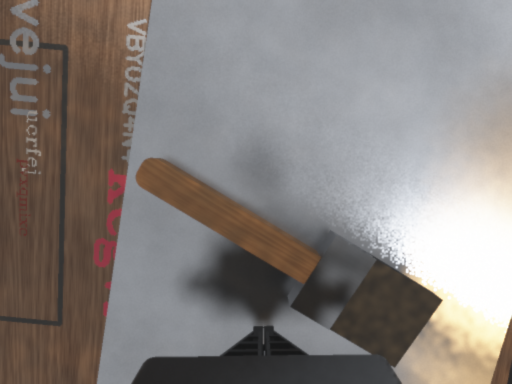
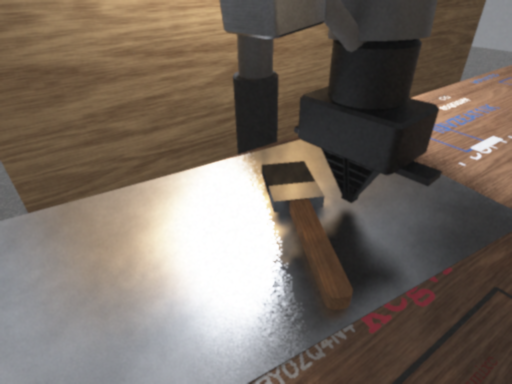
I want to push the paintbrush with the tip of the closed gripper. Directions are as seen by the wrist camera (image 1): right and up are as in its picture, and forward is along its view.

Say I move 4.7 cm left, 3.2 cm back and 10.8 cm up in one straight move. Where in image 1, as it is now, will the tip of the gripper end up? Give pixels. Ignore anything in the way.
(165, 137)

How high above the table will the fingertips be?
3.1 cm

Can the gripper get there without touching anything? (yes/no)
yes
